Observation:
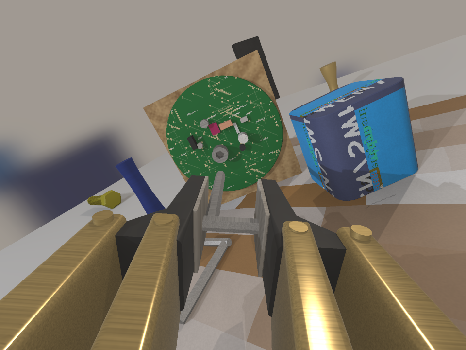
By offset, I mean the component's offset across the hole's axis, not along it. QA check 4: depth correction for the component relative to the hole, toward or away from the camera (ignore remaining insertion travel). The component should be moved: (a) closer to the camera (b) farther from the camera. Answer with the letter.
b

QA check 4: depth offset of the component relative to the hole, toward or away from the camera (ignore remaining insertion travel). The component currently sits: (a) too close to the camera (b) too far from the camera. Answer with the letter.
a

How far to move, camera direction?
2 mm away from the camera.

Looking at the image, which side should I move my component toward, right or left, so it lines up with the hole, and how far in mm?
Left, 3 mm
